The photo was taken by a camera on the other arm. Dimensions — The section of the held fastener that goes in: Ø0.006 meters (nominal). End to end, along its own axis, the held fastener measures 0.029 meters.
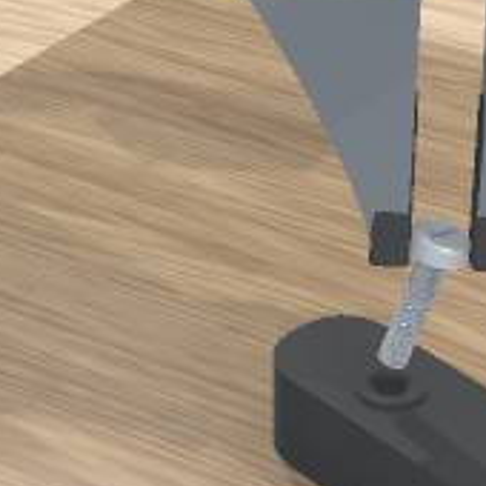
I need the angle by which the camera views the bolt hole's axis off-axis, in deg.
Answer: 54°

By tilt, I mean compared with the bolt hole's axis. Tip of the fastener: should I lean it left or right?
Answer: Right.

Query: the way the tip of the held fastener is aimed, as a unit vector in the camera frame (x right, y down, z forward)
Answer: [-0.31, 0.77, 0.56]

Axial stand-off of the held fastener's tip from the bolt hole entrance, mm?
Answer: 7.7 mm

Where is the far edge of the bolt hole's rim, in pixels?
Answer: [390, 371]

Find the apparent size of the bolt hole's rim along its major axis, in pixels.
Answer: 36 px

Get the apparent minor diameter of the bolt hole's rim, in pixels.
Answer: 21 px

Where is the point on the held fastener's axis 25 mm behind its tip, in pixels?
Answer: [435, 253]

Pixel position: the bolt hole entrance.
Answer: [390, 382]

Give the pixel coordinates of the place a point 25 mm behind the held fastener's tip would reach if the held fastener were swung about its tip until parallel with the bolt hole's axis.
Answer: [397, 249]

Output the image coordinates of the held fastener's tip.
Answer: [392, 359]

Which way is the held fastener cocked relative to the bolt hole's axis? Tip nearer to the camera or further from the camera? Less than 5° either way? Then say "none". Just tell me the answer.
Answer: none

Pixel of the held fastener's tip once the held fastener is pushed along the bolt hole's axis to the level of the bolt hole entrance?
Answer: [390, 391]

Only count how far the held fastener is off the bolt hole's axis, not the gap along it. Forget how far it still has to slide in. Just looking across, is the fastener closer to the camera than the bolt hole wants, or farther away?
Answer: closer
